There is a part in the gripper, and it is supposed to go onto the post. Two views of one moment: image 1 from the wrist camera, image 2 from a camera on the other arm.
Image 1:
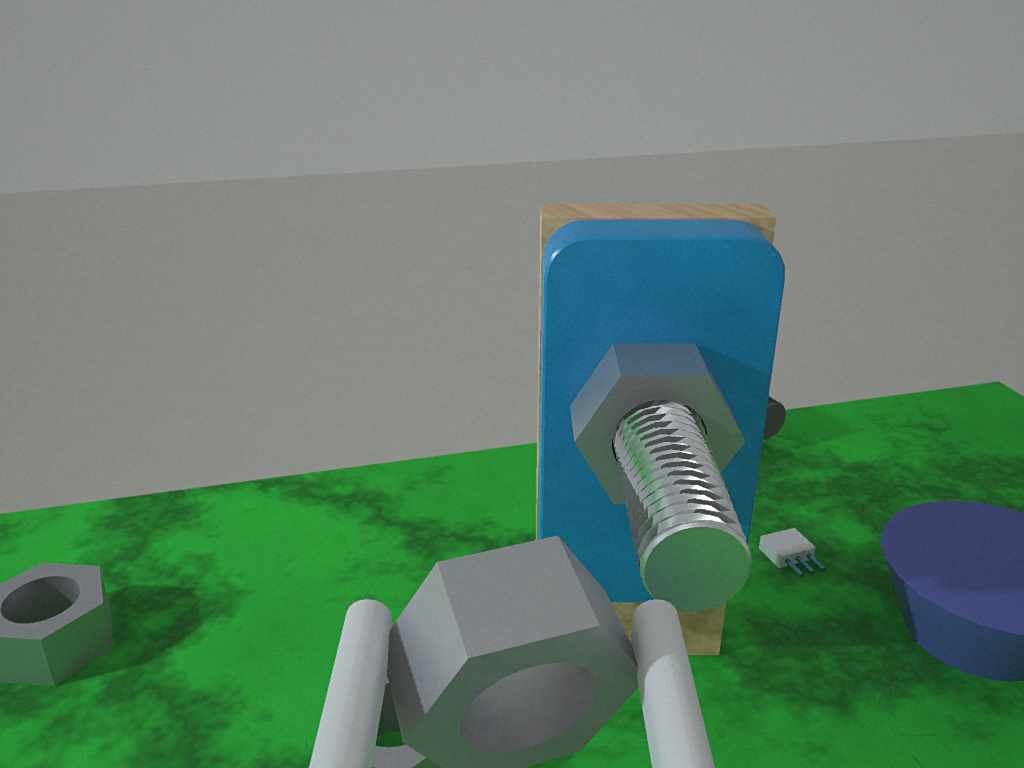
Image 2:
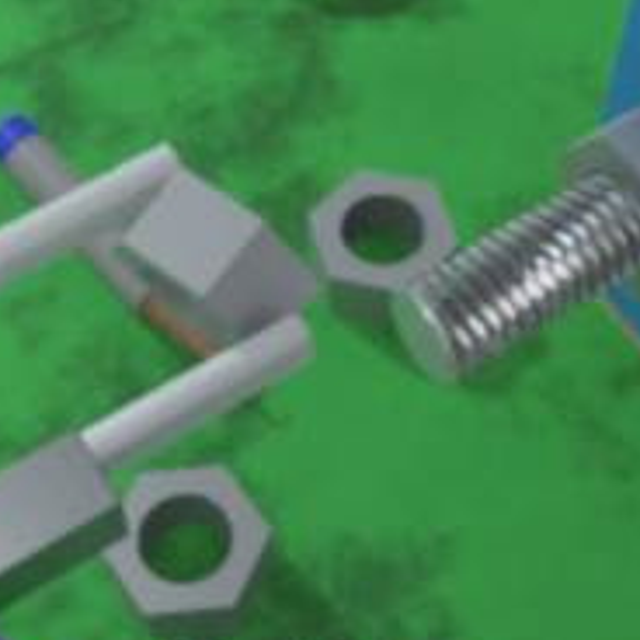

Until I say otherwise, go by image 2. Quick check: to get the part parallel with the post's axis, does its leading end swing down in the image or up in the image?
down
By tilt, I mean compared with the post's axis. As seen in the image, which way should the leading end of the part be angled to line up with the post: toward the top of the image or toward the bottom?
bottom
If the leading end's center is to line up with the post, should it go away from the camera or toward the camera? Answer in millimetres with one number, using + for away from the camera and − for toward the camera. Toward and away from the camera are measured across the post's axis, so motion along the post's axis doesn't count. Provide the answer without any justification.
-16
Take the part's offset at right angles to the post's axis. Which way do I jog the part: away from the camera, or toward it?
toward
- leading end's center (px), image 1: [495, 615]
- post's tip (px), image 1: [696, 569]
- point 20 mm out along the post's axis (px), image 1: [716, 636]
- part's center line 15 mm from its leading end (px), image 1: [520, 682]
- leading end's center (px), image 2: [243, 232]
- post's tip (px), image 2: [420, 338]
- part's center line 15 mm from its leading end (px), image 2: [200, 285]
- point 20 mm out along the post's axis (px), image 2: [341, 384]
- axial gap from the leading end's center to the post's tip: 18 mm
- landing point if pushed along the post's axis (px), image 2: [311, 195]
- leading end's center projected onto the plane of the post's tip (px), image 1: [496, 557]
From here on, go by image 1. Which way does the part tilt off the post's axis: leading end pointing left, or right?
left
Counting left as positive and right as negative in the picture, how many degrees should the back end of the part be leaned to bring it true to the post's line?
16°
